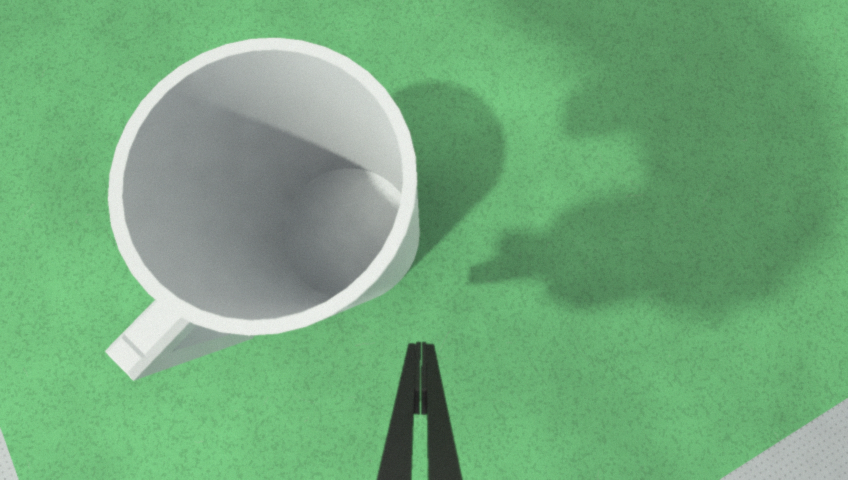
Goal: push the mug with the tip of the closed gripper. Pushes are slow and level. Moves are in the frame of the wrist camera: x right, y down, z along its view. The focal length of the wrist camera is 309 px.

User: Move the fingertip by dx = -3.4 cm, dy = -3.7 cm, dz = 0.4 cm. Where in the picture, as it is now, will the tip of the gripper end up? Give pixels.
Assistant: (329, 248)

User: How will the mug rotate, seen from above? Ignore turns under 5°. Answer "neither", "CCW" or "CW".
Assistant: neither

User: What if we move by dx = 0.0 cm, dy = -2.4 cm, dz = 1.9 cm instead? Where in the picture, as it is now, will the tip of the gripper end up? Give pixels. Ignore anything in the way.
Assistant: (421, 279)

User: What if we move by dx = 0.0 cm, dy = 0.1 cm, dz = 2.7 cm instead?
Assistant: (421, 333)

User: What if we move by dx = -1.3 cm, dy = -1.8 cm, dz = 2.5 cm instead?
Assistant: (391, 291)

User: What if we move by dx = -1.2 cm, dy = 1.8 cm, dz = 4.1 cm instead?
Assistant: (396, 357)

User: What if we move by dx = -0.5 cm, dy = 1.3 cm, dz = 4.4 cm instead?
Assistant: (411, 347)

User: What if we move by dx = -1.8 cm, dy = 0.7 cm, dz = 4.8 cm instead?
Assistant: (386, 332)

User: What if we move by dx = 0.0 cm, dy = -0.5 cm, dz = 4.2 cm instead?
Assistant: (421, 311)
